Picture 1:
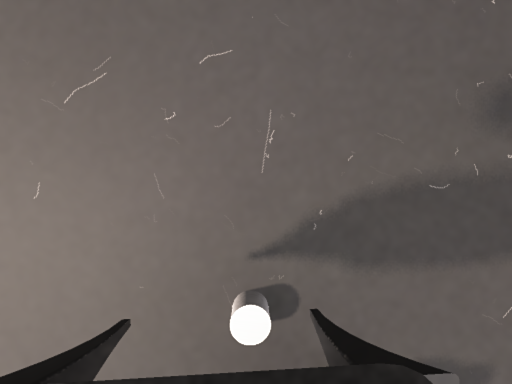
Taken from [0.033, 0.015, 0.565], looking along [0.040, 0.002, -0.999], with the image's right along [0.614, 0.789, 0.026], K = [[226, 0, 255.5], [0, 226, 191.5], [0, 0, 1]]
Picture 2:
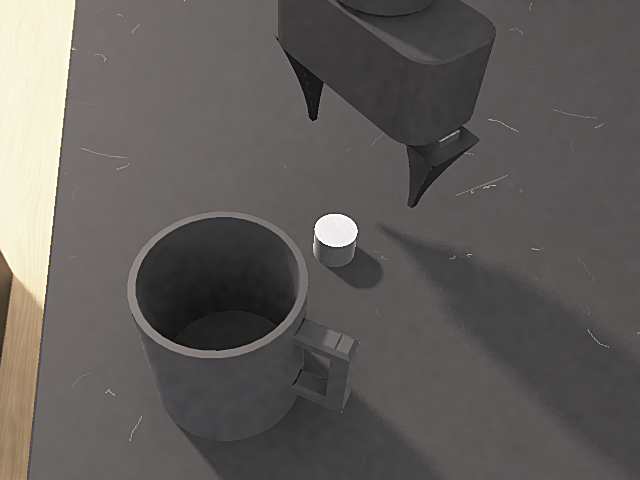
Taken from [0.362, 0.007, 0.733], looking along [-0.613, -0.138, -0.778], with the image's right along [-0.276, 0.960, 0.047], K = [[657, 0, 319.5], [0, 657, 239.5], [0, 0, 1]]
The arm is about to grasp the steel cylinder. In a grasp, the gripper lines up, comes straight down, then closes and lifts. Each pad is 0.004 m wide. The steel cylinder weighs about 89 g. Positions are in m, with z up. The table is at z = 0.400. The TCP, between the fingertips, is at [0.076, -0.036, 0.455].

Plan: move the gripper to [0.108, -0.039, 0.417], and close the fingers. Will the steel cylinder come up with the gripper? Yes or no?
Yes

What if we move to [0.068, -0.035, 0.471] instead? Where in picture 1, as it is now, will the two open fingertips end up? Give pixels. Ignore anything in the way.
[102, 328] and [311, 317]

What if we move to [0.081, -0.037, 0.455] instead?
[135, 330] and [314, 320]

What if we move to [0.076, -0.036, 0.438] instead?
[146, 304] and [301, 295]

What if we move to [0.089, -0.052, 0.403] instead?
[162, 306] and [284, 299]

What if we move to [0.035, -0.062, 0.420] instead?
[87, 264] and [225, 257]

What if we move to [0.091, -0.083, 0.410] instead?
[126, 340] and [253, 333]
